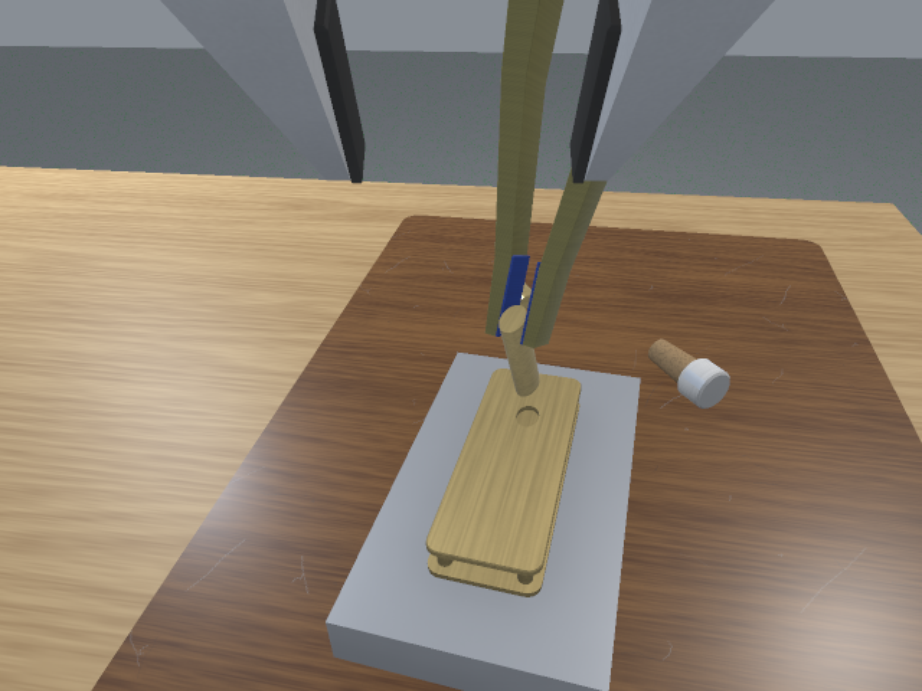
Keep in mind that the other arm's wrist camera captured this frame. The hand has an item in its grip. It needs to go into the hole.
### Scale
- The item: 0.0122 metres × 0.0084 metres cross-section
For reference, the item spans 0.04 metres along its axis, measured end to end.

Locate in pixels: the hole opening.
[527, 416]
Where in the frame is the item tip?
[527, 383]
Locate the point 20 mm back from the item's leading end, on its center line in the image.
[520, 353]
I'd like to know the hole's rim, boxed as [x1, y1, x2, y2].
[516, 405, 539, 426]
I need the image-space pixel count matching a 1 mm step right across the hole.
2.6
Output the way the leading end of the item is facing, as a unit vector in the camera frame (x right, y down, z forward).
[0.19, 0.58, 0.79]
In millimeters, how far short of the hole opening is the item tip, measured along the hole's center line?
12 mm
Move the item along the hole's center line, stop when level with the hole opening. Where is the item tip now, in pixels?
[526, 408]
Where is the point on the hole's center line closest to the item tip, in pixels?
[528, 390]
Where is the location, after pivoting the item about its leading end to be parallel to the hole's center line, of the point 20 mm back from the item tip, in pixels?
[529, 339]
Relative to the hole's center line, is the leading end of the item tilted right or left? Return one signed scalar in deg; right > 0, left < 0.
8
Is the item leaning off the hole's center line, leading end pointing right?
Yes
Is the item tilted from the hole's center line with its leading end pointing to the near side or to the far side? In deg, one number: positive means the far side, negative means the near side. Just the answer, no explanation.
19
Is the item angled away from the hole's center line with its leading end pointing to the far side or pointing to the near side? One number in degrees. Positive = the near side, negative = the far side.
-19
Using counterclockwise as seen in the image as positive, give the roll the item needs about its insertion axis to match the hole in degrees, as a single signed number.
17
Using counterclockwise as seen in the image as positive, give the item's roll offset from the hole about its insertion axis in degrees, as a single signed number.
-17
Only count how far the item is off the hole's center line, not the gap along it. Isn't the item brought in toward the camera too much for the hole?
No
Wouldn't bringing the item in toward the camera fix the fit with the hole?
Yes
